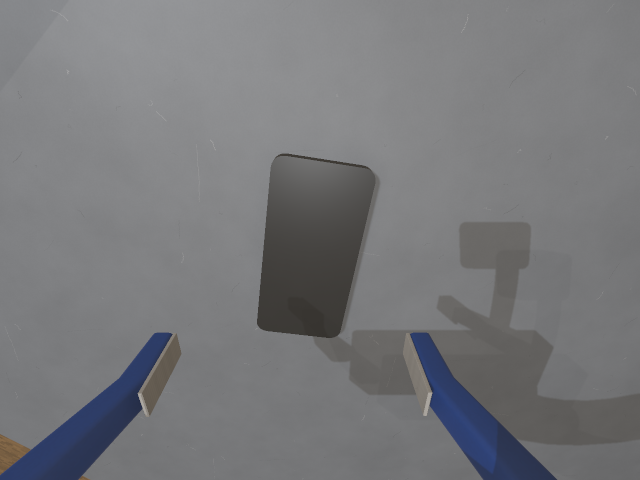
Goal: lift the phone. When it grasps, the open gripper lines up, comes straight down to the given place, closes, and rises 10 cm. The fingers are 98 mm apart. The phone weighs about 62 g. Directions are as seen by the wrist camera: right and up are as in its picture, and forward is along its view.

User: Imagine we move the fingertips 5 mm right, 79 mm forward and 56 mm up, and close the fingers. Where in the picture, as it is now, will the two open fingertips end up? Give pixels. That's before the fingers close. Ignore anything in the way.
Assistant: (237, 224) and (380, 225)

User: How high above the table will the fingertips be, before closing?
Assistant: 5 mm

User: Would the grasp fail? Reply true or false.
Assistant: false

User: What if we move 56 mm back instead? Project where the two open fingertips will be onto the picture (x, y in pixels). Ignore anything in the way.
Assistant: (80, 416) and (462, 414)
